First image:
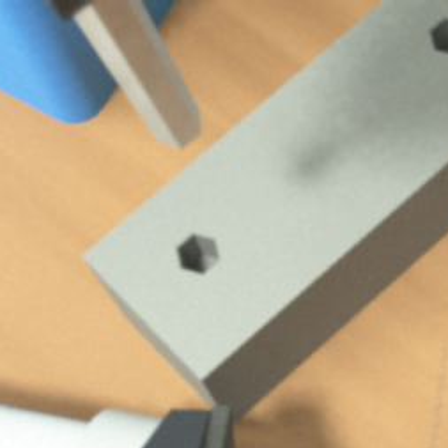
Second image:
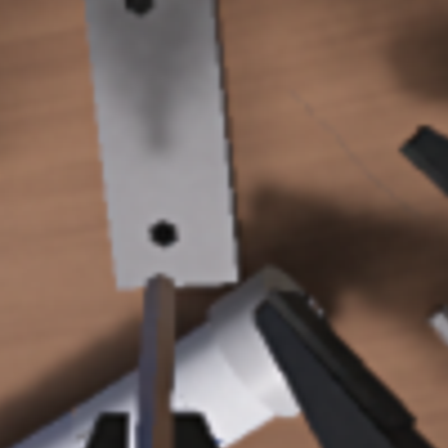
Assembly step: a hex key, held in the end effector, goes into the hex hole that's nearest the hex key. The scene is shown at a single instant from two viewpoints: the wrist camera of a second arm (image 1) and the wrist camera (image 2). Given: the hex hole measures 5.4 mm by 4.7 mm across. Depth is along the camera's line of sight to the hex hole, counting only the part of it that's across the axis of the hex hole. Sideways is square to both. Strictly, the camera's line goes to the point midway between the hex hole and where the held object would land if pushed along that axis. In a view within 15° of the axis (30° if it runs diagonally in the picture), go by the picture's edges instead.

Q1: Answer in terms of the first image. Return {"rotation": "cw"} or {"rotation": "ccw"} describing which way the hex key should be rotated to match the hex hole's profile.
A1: {"rotation": "ccw"}

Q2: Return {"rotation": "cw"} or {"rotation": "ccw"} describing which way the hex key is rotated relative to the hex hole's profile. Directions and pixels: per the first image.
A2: {"rotation": "cw"}

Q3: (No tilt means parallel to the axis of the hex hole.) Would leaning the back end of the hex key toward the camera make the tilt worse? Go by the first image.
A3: Yes

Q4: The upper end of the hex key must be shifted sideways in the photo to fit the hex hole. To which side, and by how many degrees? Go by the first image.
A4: Right, 4.8°

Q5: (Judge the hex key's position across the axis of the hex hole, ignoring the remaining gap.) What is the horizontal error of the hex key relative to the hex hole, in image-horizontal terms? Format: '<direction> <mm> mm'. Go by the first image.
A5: right 3.5 mm

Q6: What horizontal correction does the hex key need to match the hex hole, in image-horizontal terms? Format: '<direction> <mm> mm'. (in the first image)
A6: left 3.5 mm

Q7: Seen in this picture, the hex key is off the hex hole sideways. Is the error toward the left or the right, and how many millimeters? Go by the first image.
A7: Toward the right, 3.5 mm
